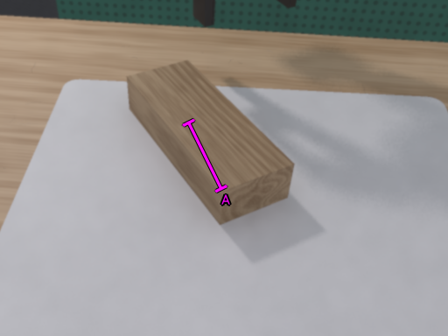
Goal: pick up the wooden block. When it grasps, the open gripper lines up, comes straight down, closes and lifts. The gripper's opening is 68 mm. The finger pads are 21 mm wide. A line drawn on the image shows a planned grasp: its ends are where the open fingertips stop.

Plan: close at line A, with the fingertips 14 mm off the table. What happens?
A finger hits the wooden block on the way in.
